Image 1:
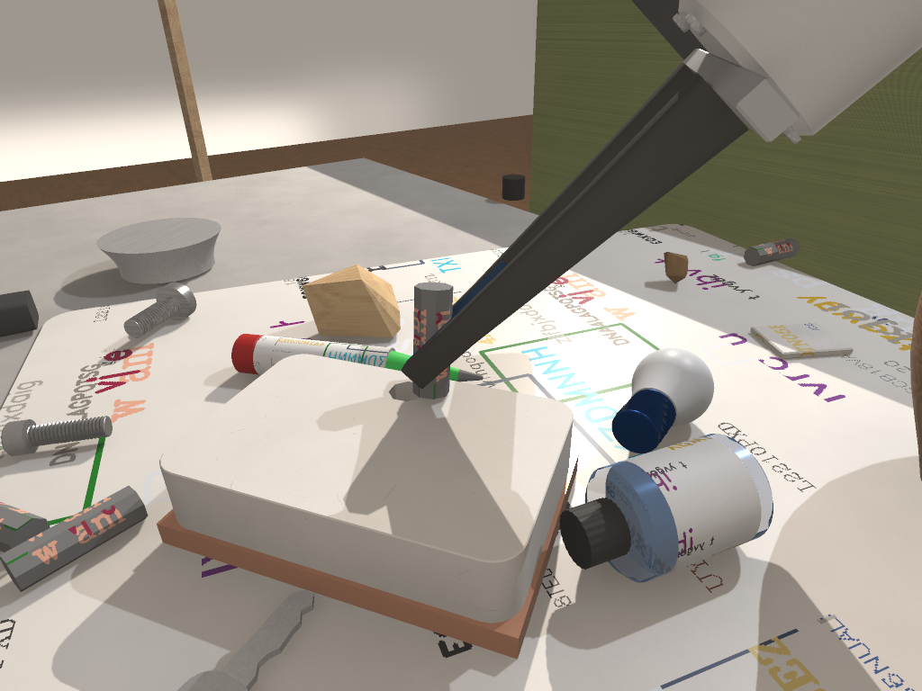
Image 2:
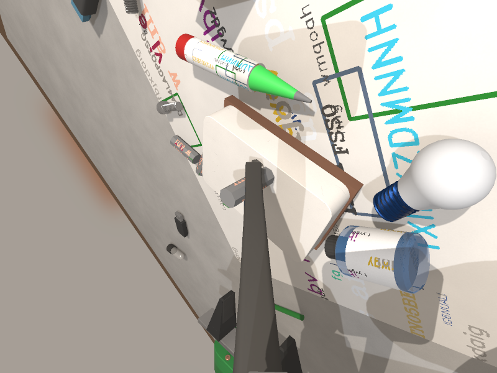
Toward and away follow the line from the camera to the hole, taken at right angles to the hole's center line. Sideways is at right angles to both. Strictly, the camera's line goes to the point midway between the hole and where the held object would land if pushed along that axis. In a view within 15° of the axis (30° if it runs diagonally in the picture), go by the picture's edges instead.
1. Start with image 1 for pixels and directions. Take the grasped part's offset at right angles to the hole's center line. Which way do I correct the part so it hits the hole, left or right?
left

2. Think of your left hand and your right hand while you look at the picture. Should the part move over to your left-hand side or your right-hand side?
It should move over to the left-hand side.

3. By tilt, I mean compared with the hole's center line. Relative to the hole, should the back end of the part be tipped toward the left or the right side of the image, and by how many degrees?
Toward the left side, 4.0 degrees

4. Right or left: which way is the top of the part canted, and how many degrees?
Right, 4.0 degrees

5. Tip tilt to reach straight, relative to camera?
9.4° away from the camera.

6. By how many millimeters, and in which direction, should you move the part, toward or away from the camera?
3.2 mm away from the camera

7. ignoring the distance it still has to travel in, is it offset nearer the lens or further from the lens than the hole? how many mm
nearer the lens, 3.2 mm

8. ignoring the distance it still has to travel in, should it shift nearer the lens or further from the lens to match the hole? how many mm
further from the lens, 3.2 mm
